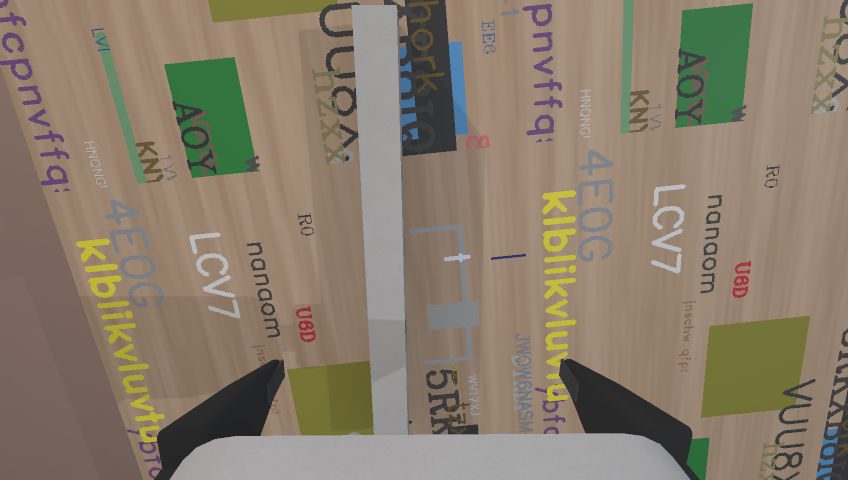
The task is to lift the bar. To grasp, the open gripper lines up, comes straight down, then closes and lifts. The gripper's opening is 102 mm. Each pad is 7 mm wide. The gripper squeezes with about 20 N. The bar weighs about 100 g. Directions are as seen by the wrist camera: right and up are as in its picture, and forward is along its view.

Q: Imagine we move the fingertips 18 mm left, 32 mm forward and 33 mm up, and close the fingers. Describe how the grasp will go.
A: The fingers miss it, and close on air.

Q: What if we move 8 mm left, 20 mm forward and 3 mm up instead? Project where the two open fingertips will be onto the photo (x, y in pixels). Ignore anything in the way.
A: (280, 346) and (524, 345)

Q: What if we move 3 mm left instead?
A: (276, 367) and (551, 367)

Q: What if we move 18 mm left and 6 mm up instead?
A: (234, 351) and (510, 351)

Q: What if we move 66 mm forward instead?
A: (326, 329) and (519, 329)

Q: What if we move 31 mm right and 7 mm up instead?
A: (368, 348) and (641, 348)

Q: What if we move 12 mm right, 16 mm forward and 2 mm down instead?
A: (327, 360) and (577, 359)

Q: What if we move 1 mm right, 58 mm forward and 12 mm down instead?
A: (324, 355) and (524, 355)

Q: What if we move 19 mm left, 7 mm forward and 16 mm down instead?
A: (241, 402) and (505, 401)
